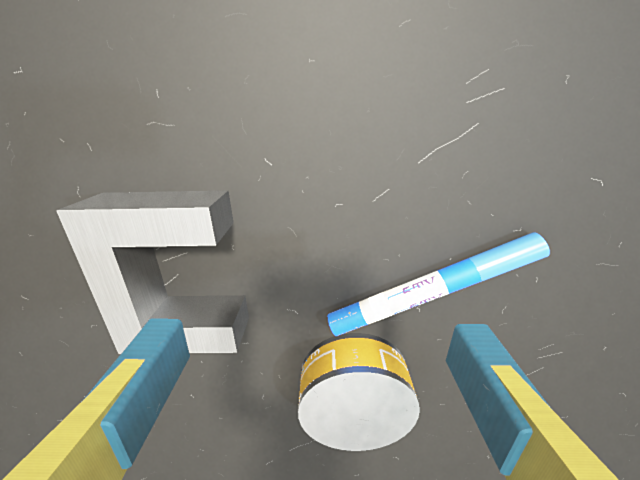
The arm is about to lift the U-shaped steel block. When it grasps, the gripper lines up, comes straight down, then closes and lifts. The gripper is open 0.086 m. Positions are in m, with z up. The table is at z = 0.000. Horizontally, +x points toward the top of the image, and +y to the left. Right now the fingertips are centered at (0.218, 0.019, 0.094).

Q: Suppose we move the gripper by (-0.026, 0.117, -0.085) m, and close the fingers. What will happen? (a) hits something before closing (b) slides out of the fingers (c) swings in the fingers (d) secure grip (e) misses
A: d
